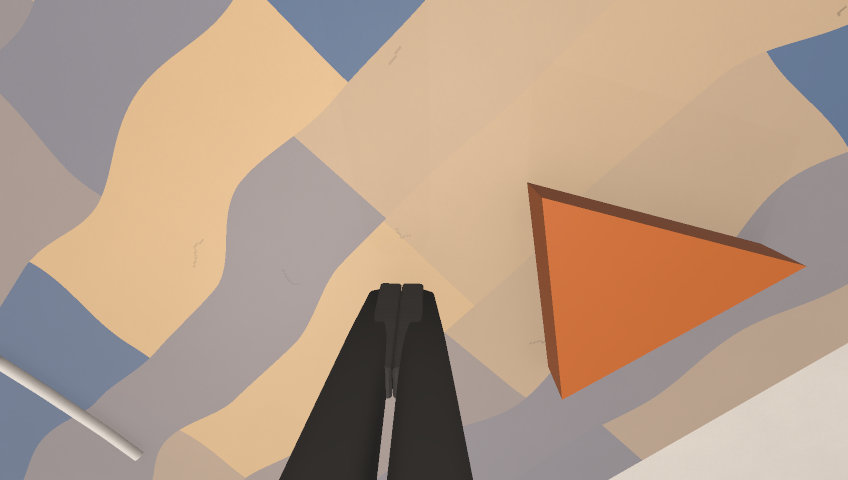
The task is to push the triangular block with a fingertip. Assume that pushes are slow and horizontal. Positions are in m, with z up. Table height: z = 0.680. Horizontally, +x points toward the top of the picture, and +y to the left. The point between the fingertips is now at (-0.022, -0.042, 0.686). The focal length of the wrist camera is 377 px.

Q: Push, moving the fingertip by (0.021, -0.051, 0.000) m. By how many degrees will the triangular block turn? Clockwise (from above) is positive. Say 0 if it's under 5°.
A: 42

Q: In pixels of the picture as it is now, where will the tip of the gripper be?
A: (616, 217)

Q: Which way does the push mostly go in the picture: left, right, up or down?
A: right

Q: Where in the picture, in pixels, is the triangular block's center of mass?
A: (621, 283)
